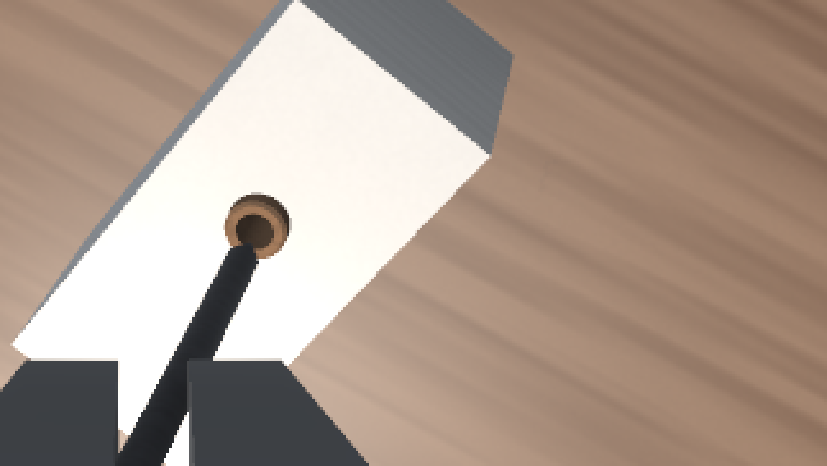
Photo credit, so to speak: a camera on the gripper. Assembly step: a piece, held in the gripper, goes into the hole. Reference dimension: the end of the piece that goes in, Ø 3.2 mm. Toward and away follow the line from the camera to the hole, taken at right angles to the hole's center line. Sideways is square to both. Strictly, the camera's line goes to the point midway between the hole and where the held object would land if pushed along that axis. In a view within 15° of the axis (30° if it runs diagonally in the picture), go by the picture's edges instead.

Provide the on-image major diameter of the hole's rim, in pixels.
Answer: 39 px
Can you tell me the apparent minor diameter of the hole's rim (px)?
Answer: 35 px
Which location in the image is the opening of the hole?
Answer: (254, 232)
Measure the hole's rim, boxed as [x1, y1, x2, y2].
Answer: [235, 214, 274, 249]
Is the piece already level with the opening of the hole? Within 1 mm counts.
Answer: yes
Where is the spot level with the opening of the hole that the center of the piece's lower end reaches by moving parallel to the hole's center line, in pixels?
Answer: (250, 244)
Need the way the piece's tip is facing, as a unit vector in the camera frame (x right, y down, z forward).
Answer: [0.22, -0.34, 0.91]
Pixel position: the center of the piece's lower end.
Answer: (249, 244)
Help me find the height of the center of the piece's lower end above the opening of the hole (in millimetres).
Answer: 0.2 mm
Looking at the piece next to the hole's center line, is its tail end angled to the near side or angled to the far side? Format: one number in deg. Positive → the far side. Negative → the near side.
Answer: -7
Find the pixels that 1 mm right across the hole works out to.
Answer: 9.9
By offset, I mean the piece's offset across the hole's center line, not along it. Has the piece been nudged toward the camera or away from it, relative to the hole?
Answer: Away from it
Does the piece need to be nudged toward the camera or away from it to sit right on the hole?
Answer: Toward it
